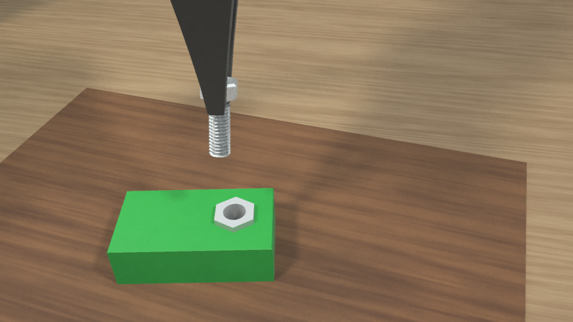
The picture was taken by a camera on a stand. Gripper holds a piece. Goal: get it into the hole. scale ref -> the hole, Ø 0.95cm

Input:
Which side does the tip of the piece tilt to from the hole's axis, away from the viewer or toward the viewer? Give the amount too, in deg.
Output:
toward, 13 deg
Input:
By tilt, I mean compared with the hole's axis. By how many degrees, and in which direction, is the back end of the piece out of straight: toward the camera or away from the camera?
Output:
13°, away from the camera
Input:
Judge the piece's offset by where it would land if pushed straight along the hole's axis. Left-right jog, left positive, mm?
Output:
-2.8 mm
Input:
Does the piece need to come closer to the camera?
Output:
No.
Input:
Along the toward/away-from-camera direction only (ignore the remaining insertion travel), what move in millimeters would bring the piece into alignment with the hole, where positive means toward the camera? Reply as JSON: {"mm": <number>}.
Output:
{"mm": -2.0}
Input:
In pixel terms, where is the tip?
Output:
(219, 153)
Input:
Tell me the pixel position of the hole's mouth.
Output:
(234, 211)
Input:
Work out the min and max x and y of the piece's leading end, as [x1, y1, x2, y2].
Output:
[209, 149, 230, 158]
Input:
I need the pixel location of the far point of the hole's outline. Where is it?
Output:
(233, 203)
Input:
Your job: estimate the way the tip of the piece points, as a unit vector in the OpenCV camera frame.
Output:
[-0.04, 0.90, 0.43]
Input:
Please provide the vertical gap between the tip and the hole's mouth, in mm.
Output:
32.2 mm
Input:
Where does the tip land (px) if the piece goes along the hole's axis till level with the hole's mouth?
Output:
(227, 215)
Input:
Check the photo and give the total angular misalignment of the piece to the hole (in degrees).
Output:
14 deg
